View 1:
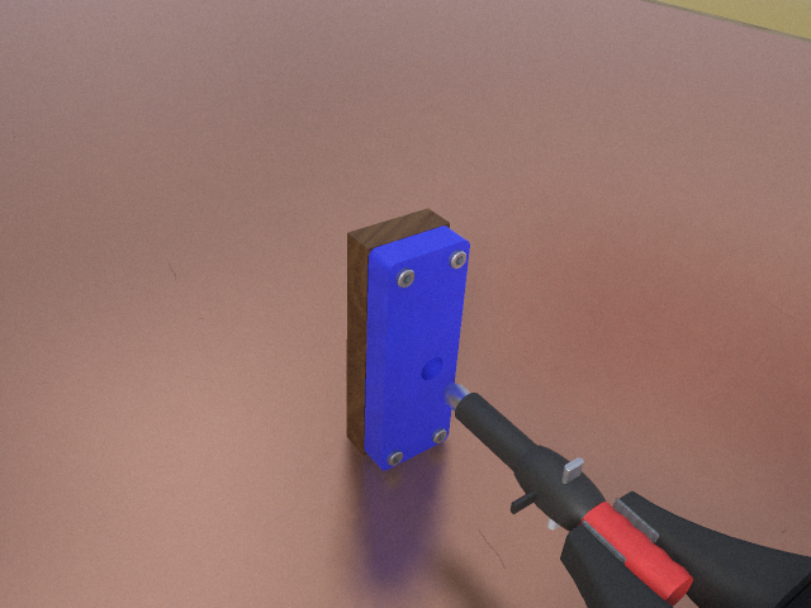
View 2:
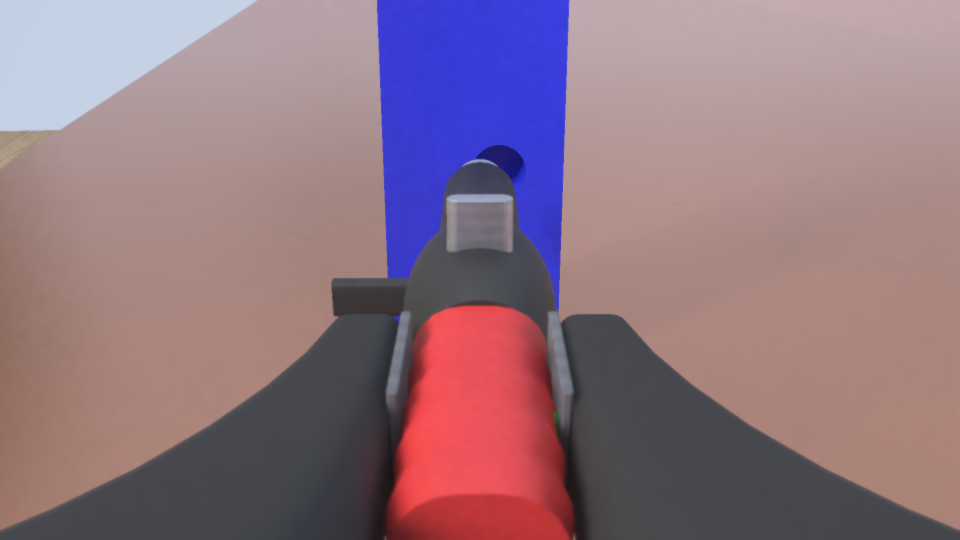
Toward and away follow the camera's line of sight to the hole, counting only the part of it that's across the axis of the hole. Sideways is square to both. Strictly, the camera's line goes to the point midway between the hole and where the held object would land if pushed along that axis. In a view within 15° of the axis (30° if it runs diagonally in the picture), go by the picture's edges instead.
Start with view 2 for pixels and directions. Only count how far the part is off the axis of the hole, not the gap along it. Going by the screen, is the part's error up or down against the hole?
The error is up on the screen.

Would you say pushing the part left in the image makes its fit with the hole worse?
Yes

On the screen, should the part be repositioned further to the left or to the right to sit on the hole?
It should be repositioned further to the right.

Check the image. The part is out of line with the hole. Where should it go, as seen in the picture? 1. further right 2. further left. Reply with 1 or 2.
1
